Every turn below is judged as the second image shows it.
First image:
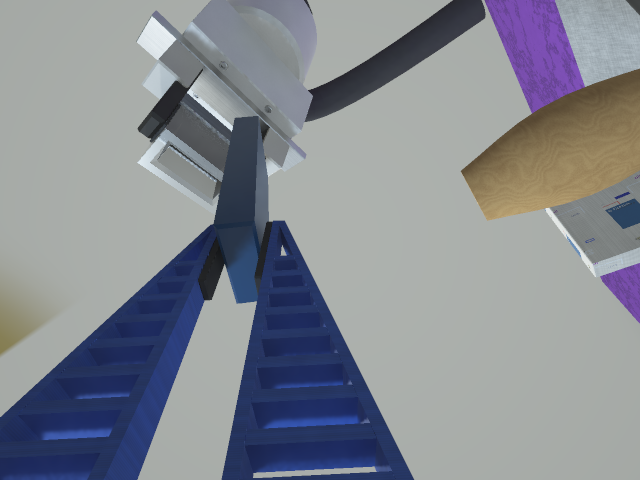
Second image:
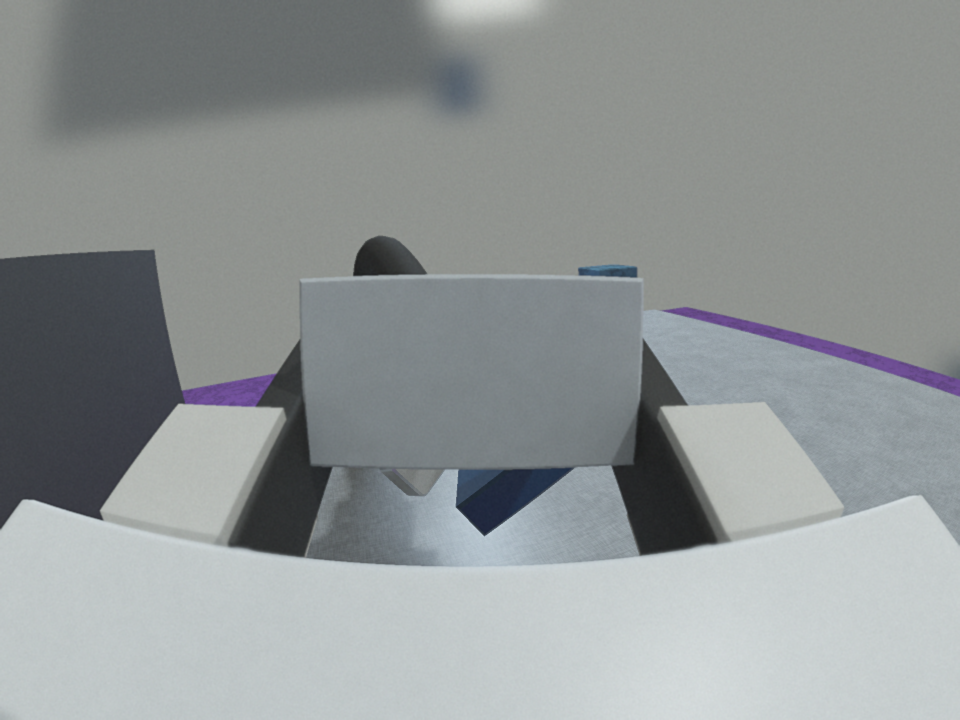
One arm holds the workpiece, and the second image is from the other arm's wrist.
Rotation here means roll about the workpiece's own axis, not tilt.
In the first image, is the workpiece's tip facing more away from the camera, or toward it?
away
